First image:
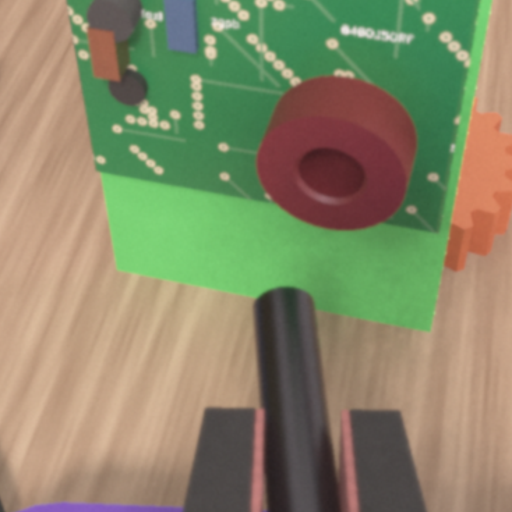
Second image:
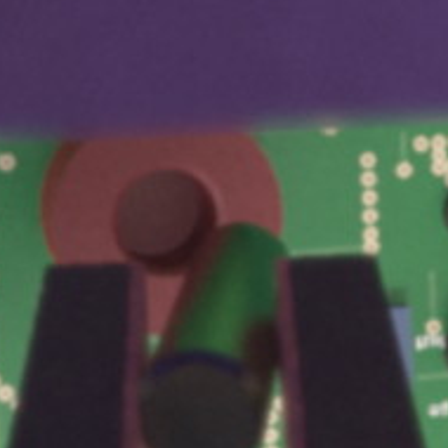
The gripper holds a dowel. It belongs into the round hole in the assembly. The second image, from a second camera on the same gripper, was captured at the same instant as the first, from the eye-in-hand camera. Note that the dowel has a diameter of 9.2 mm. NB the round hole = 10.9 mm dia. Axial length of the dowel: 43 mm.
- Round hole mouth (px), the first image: (330, 176)
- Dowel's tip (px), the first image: (283, 303)
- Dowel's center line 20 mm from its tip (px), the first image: (294, 415)
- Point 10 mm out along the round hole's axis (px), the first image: (316, 219)
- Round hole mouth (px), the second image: (169, 220)
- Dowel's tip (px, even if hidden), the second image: (242, 269)
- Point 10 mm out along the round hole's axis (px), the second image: (190, 236)
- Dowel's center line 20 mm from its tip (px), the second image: (225, 328)
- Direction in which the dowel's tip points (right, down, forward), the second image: [0.13, -0.10, 0.99]
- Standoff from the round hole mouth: 28 mm
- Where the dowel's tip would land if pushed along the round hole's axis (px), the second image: (177, 219)
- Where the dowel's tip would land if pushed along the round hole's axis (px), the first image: (324, 175)
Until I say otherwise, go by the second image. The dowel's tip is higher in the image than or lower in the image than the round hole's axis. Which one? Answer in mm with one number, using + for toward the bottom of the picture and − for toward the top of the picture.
0
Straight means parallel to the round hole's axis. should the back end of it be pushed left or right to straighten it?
right
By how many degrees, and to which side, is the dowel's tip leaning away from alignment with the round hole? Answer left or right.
18.2 degrees, right
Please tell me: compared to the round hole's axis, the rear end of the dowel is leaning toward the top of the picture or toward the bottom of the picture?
Down
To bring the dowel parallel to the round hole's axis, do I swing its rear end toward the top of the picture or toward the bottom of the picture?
Up
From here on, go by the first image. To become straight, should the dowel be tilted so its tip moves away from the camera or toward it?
It should be tilted so its tip moves toward the camera.
